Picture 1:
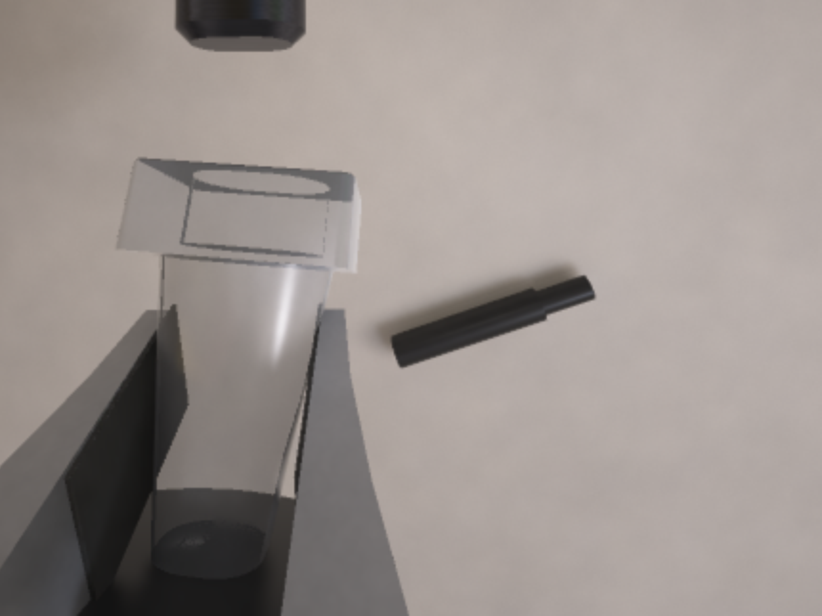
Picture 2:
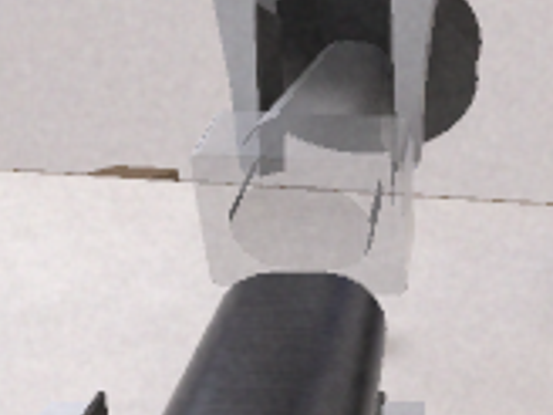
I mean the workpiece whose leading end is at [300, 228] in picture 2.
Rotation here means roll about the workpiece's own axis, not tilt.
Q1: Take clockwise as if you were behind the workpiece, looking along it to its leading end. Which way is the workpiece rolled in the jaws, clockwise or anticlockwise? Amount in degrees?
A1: 2.0° anticlockwise
